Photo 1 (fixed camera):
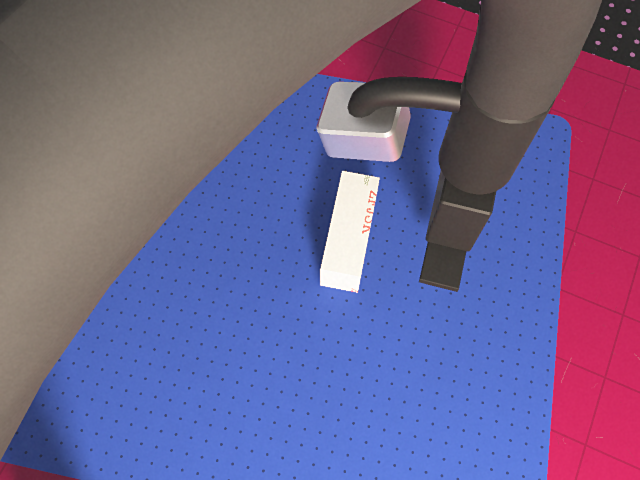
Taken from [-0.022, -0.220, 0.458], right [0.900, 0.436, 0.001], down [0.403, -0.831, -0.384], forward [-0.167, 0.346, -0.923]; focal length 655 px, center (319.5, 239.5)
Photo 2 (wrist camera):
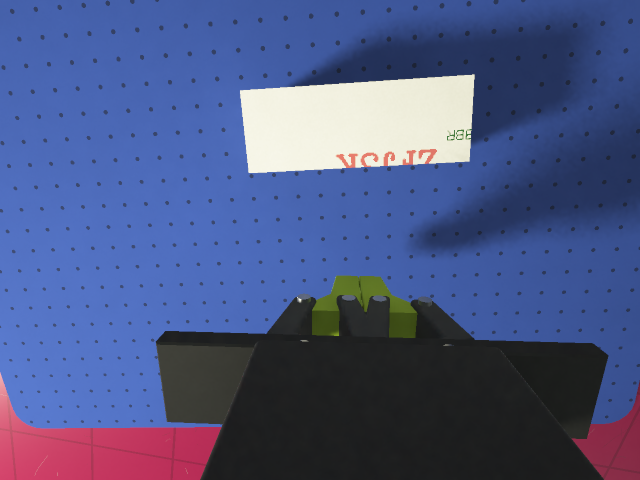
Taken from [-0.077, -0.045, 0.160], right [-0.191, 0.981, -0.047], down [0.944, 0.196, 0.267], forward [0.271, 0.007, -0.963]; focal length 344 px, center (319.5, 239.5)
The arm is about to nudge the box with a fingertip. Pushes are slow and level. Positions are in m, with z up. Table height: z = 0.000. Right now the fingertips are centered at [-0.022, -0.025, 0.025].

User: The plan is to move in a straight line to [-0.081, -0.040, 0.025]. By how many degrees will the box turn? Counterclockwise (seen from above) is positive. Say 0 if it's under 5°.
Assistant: 0
